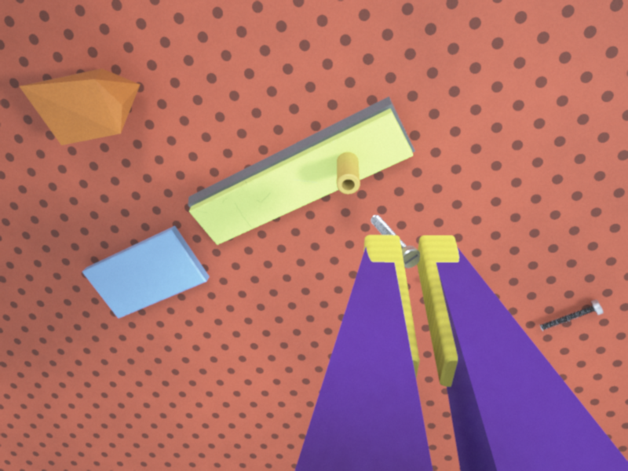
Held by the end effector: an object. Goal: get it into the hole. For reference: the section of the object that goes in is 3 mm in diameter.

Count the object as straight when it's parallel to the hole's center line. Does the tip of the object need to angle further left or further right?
Further right
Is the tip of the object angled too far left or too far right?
Too far left
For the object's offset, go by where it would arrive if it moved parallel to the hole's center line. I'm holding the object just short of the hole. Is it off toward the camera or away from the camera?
It's off toward the camera.
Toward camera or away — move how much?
1.7 mm away from the camera.
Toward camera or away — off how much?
1.7 mm toward the camera.
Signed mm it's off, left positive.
-7.5 mm
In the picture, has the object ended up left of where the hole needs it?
No
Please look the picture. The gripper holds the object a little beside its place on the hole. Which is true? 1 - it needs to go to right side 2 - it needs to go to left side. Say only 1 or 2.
2
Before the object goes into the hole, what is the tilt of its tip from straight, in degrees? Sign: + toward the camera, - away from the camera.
-5°
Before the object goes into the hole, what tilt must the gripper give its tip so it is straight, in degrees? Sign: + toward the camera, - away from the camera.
+5°
